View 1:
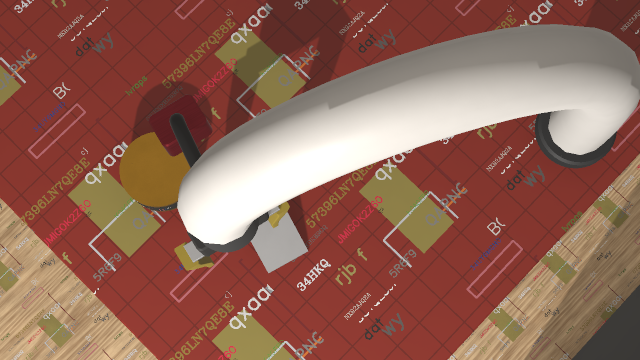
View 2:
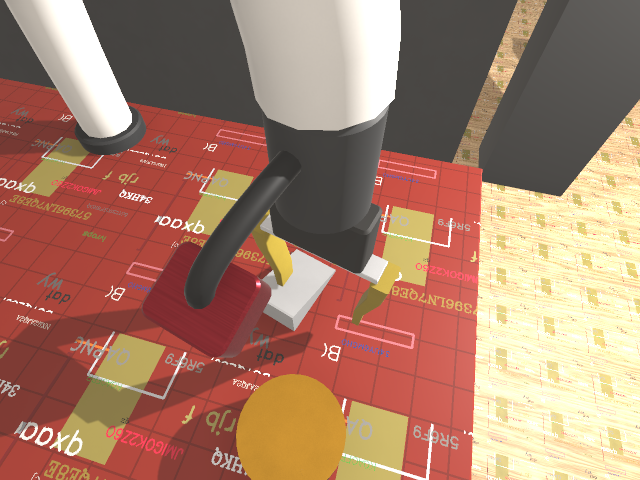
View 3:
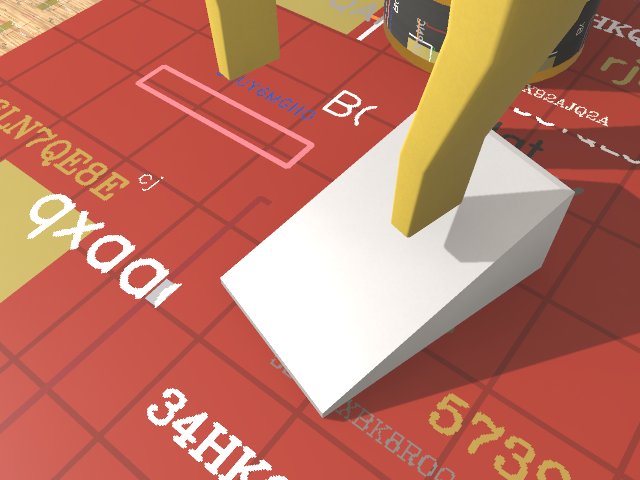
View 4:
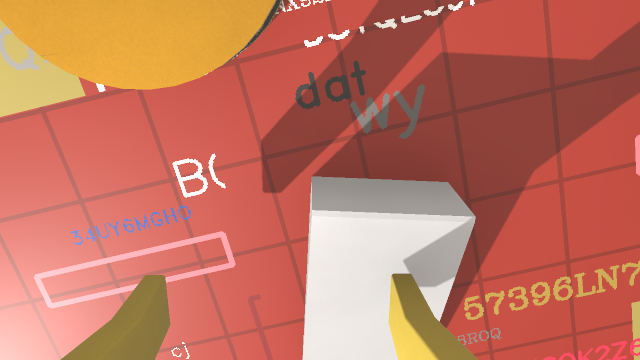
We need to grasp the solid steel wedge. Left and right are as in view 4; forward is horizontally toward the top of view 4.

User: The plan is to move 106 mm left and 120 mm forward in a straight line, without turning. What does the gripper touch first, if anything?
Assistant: The solid steel wedge
